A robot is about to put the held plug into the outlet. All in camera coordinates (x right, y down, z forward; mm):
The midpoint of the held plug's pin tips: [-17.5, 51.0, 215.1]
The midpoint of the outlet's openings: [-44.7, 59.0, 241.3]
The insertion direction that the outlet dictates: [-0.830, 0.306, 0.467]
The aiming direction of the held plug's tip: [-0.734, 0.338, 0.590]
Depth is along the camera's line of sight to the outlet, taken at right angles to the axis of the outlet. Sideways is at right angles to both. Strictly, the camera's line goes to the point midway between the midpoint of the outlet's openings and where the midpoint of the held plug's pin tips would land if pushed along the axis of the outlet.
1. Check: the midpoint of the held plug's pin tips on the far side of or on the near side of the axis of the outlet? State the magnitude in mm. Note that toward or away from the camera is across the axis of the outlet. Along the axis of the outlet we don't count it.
Near side, 9.2 mm

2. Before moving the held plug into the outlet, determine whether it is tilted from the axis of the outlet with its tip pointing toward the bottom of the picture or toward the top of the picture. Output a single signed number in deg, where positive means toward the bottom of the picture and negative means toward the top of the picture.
2

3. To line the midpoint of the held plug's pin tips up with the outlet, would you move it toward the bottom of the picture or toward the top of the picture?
Up

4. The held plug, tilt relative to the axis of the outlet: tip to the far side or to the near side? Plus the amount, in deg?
Far side, 9 degrees
